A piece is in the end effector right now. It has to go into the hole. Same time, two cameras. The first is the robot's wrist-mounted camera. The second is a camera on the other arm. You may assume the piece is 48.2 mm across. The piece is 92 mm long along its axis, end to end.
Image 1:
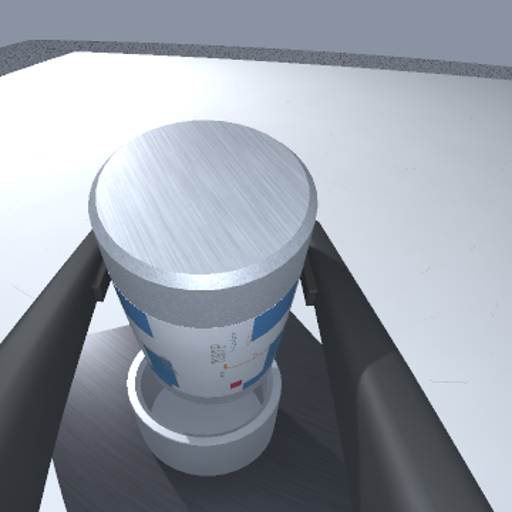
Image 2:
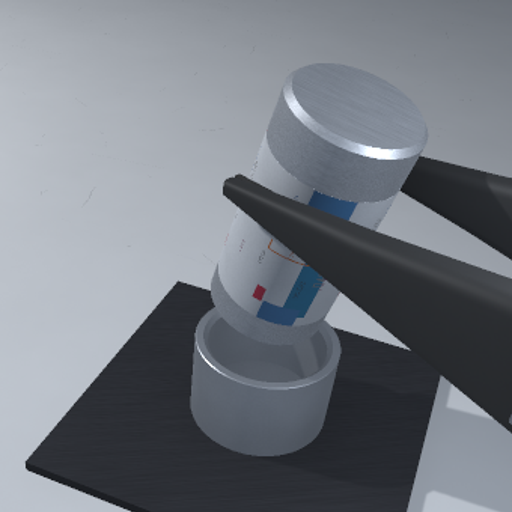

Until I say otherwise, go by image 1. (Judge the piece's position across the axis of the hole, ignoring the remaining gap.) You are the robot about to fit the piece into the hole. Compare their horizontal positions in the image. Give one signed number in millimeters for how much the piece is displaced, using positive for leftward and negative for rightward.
-3 mm

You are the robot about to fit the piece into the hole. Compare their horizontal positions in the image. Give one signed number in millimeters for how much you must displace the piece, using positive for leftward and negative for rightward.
+3 mm

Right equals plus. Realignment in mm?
-3 mm

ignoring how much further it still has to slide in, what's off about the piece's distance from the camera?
it's too far

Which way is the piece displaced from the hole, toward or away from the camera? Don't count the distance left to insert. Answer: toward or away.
away

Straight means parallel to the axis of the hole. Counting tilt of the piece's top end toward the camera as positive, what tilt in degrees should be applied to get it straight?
-15.4°
